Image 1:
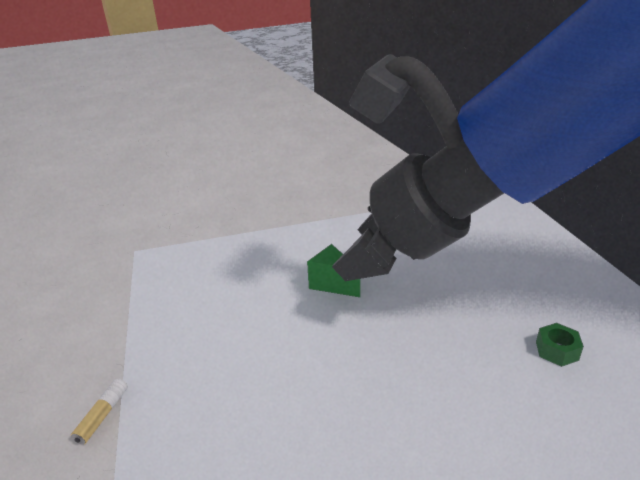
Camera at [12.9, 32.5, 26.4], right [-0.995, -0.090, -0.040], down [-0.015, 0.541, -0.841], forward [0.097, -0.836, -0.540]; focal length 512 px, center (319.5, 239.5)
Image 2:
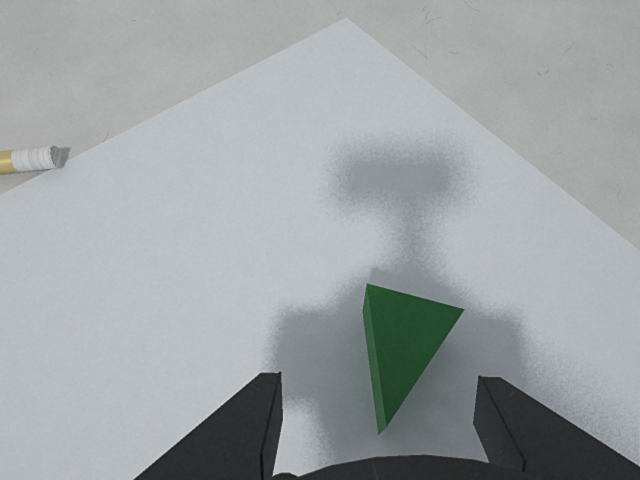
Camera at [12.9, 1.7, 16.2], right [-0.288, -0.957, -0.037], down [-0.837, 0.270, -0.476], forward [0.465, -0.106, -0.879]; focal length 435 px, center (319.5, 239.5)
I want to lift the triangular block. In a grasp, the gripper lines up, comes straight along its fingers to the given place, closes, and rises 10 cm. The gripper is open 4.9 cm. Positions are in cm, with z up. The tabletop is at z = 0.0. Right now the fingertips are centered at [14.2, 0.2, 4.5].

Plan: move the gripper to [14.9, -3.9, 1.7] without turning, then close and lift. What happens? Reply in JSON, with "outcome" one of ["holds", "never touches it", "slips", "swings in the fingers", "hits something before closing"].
{"outcome": "hits something before closing"}
